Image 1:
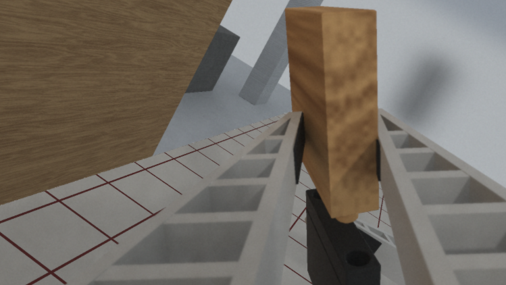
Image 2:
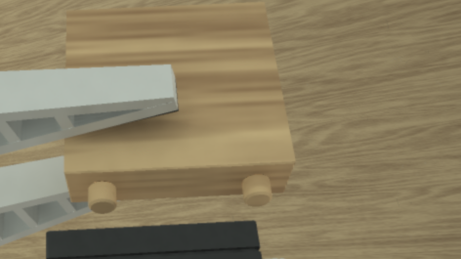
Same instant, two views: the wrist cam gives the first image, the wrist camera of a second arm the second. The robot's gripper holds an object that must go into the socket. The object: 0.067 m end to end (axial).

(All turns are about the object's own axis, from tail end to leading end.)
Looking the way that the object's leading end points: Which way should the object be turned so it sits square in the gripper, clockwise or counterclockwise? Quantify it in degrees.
clockwise, 15°
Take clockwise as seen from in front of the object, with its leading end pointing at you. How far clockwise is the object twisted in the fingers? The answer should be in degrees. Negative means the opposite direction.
15
